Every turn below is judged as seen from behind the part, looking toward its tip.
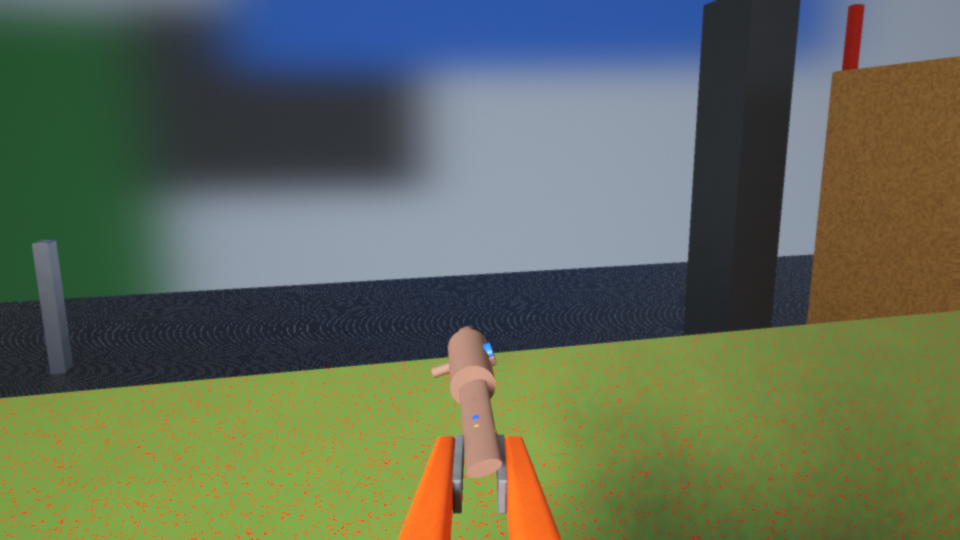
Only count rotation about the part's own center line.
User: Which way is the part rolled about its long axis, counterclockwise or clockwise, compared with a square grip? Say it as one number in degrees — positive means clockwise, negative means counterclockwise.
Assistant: -19
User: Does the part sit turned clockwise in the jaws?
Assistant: no
